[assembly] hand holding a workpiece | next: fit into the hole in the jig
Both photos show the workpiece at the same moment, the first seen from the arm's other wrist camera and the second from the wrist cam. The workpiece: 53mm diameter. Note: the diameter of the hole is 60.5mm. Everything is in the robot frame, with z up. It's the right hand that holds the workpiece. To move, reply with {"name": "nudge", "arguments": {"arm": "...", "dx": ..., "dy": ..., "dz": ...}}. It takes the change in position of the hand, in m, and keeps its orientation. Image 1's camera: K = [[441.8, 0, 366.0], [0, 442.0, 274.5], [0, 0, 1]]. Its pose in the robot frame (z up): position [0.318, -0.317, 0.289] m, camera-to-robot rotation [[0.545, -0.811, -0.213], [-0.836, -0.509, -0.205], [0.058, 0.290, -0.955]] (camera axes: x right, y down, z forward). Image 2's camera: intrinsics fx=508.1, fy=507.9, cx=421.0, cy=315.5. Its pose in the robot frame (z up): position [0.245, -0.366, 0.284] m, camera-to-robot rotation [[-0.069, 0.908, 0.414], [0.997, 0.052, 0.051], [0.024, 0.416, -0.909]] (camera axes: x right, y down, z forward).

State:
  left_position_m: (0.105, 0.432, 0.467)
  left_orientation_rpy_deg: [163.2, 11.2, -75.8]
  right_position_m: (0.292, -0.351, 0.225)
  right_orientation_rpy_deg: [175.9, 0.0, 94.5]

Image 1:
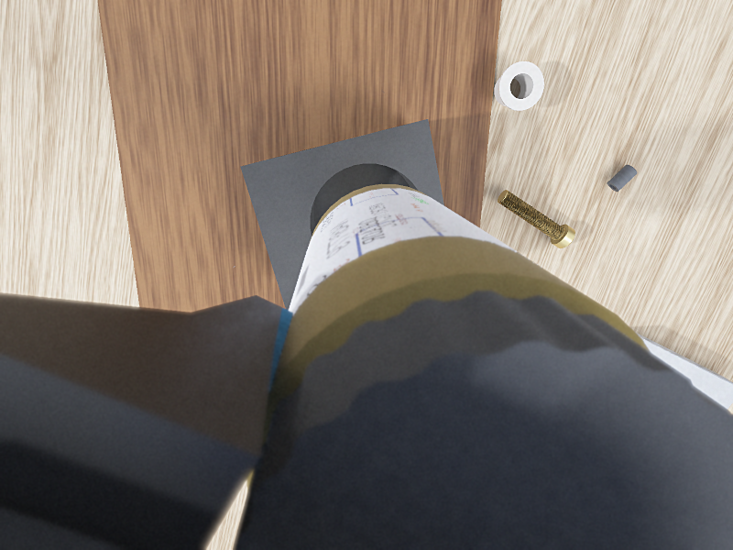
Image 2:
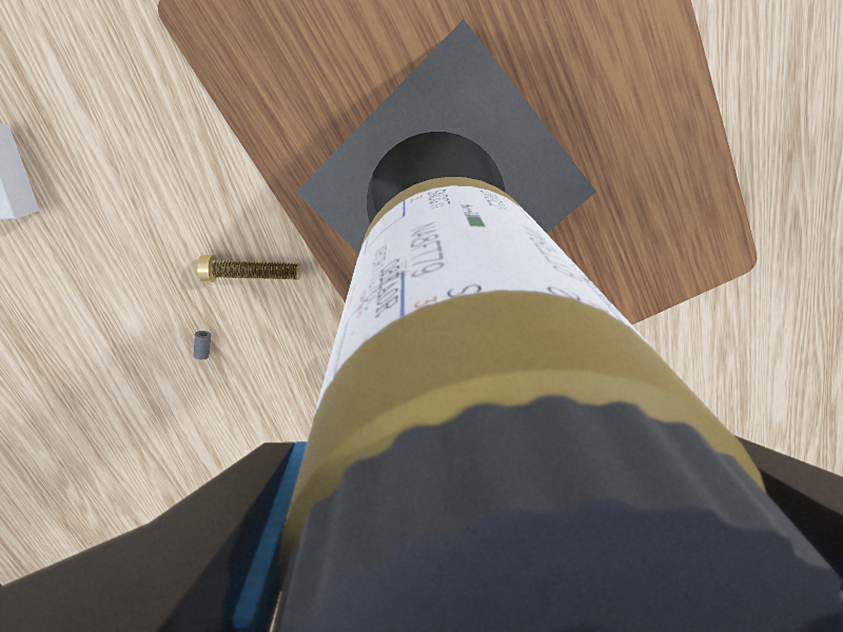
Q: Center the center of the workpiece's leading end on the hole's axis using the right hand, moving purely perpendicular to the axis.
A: {"name": "nudge", "arguments": {"arm": "right", "dx": -0.001, "dy": 0.000, "dz": 0.000}}
